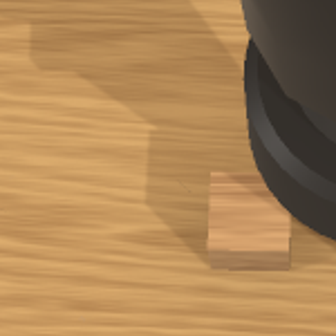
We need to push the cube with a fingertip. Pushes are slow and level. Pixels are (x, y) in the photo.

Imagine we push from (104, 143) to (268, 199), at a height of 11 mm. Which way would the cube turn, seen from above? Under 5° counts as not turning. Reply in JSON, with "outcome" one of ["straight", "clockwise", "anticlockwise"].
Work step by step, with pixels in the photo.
In the photo, it goes mostly right.
The center of mass is at (250, 222).
The push's line passes above the center of mass.
Pushing right, above the center of mass, turns it clockwise.
Answer: {"outcome": "clockwise"}
